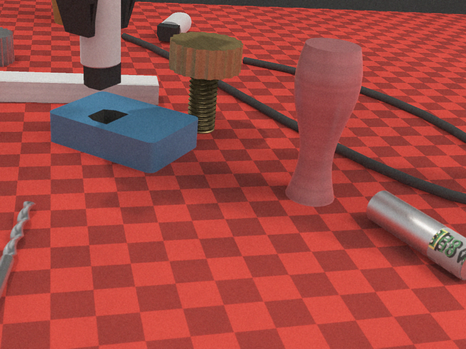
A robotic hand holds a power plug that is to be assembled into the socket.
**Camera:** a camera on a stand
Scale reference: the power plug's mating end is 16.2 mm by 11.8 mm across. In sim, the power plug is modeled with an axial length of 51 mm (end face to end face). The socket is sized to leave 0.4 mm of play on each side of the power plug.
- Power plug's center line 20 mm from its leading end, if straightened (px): (100, 43)
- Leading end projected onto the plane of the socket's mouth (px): (101, 117)
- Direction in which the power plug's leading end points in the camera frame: [-0.07, 0.90, 0.43]
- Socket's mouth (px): (106, 115)
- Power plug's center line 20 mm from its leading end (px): (100, 43)
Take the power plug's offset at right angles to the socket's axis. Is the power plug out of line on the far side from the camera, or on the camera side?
On the camera side, 3 mm.
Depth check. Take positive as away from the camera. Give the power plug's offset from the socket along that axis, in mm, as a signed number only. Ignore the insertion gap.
-3
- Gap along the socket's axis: 0.017 m
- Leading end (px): (101, 84)
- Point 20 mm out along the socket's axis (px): (106, 77)
